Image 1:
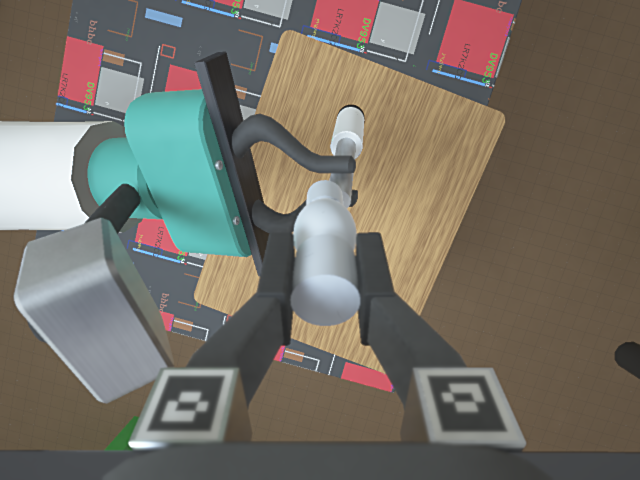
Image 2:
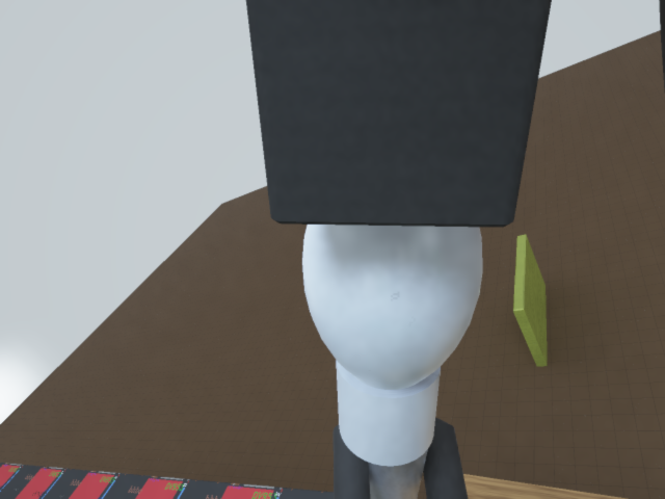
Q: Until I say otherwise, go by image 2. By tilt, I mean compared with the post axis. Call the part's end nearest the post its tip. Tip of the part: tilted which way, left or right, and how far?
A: 4° to the right

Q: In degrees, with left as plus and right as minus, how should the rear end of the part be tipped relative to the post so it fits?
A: -4°

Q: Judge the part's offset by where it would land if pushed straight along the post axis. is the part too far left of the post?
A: yes

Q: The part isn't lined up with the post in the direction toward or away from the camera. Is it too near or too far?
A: Too near

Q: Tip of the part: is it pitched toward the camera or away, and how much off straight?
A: Toward, 6°

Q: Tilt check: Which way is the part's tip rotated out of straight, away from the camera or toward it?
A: The tip is rotated 6° toward the camera.
